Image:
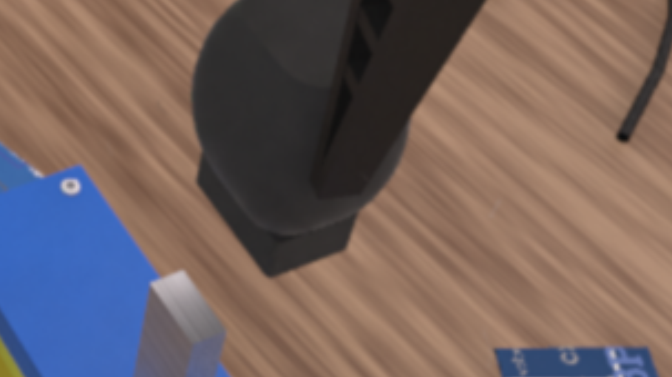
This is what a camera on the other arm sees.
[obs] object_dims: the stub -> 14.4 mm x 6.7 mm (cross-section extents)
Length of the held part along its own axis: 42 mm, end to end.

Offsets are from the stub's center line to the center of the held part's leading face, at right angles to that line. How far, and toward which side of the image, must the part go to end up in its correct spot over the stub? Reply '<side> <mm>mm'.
left 9.7mm
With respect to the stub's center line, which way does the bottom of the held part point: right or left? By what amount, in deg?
0°
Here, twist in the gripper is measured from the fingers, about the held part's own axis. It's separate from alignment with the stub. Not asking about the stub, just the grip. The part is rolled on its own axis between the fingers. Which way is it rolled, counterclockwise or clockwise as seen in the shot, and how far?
Counterclockwise, 16°
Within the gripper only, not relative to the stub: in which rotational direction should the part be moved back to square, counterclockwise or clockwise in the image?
Clockwise
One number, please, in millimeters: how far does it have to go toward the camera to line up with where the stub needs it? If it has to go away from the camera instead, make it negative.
+8.0 mm
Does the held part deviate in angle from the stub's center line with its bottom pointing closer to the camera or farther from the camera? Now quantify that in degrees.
0°
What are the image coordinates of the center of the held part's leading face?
(270, 214)
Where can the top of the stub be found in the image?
(188, 306)
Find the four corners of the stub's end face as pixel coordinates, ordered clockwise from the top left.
(150, 282), (183, 270), (226, 330), (192, 344)
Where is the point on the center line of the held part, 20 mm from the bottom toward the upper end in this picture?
(291, 131)
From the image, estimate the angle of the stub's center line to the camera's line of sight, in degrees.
38
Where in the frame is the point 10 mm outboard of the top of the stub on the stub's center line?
(195, 270)
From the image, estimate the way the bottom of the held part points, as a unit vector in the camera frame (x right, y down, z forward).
[0.00, 0.63, 0.78]
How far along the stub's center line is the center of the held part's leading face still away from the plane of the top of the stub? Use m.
0.0189 m
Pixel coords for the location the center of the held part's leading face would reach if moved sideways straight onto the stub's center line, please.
(202, 237)
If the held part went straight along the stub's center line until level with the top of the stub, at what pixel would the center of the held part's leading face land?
(251, 284)
